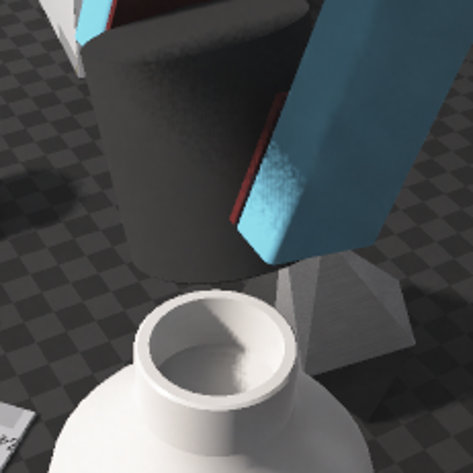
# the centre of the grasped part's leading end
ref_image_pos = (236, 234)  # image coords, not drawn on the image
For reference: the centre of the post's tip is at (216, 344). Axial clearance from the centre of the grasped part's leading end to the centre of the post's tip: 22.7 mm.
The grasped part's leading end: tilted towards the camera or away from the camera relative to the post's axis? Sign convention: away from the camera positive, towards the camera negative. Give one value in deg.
-16

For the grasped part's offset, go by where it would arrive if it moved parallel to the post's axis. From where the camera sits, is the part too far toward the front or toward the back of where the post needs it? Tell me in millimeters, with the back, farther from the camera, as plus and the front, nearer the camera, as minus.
-2.5 mm

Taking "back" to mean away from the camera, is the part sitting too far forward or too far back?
too far forward

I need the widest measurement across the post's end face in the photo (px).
158 px

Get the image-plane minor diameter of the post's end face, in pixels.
114 px

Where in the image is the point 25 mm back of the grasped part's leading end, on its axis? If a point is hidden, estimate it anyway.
(197, 42)

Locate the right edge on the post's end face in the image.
(296, 347)

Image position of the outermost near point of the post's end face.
(213, 405)

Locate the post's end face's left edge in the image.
(137, 341)

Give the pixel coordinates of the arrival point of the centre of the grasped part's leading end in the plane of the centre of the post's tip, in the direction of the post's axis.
(230, 357)
